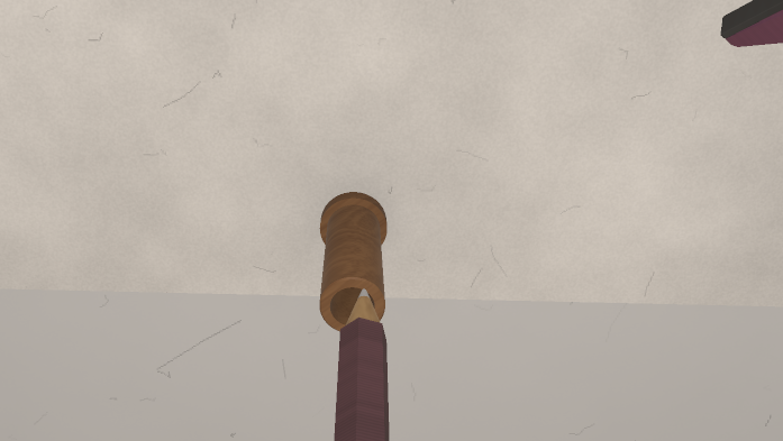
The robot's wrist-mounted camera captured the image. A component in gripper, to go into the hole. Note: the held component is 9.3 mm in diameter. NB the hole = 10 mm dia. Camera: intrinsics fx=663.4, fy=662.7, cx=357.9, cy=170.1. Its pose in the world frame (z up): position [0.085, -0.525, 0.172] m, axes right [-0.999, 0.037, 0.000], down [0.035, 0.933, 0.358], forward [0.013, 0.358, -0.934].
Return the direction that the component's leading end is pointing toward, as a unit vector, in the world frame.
[-0.02, -0.17, -0.98]
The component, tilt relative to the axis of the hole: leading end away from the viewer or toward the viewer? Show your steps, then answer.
Leading end at [364, 290]
30 mm back along its center line: [362, 410]
If it were straight, that would be at [365, 387]
The difference has a component of 25.3 px away from the viewer
At about 4.88 px/mm, that's 25.3 / 4.88 = 5.2 mm
Its back end leans asin(5.2 / 30) = 10° that way, so its leading end points toward the viewer
So: Toward
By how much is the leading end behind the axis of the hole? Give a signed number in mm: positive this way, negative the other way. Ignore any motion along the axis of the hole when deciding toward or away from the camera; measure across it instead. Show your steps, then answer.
Leading end at [364, 290], hole at [352, 306]
Gap along the axis ≈ 8.7 mm
Pushed straight in, it lands at [363, 269]
Its miss has a component of 37.1 px toward the viewer
Scale that way ≈ 3.93 px/mm
Offset = 37.1 / 3.93 = 9.4 mm
So: -9.4
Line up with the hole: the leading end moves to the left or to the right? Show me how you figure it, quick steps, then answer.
Leading end at [364, 290], hole at [352, 306]
Gap along the axis ≈ 8.7 mm
Pushed straight in, it lands at [363, 269]
Its miss has a component of 11.4 px to the right
Scale that way ≈ 4.52 px/mm
Offset = 11.4 / 4.52 = 2.5 mm
So: Left
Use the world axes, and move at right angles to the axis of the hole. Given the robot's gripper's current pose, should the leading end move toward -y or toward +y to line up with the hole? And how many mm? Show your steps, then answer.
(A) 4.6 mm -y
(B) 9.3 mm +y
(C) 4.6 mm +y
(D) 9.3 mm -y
Move to the right ≈ -2.5 mm, along [-1.00, 0.04, 0.00]
Move away from the viewer ≈ 9.4 mm, along [0.04, 1.00, 0.00]
y: -2.5 × 0.04 + 9.4 × 1.0 = 9.3 mm
So: B
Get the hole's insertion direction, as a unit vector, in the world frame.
[0.00, 0.00, -1.00]
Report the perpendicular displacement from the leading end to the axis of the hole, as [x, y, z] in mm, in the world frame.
[2.9, 9.3, 0.0]
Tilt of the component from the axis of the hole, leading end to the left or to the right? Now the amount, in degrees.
Right, 1°
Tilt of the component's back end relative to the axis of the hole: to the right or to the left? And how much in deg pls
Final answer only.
Left, 1°
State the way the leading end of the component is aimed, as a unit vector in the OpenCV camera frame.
[0.02, -0.51, 0.86]
